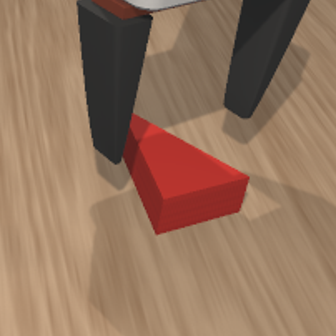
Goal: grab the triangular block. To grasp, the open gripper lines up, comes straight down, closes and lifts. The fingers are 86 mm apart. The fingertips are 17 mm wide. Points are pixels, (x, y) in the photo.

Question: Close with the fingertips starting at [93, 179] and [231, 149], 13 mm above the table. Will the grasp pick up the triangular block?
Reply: Yes
